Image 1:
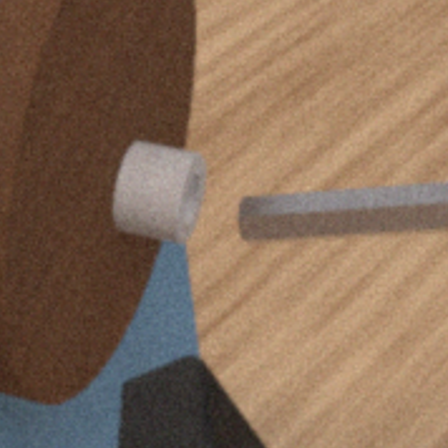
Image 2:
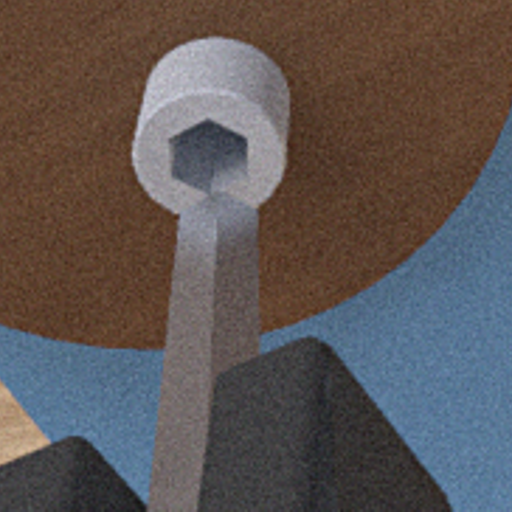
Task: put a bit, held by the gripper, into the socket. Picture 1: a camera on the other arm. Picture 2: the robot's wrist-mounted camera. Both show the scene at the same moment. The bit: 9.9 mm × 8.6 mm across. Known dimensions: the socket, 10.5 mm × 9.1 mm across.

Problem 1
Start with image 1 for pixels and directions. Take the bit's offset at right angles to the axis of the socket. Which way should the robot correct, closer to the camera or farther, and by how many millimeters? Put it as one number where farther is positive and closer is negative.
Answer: -3.0 mm
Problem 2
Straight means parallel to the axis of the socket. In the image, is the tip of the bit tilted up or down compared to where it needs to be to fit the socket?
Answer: down
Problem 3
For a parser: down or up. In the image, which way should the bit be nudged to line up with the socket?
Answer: up
